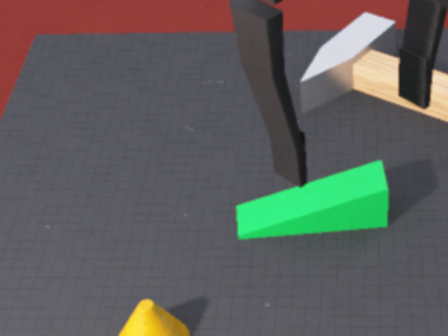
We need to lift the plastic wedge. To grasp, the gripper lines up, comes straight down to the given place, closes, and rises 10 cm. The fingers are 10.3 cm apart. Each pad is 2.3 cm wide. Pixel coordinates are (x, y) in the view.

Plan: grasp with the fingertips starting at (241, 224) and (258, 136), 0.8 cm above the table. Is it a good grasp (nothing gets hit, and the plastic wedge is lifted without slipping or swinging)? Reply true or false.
false
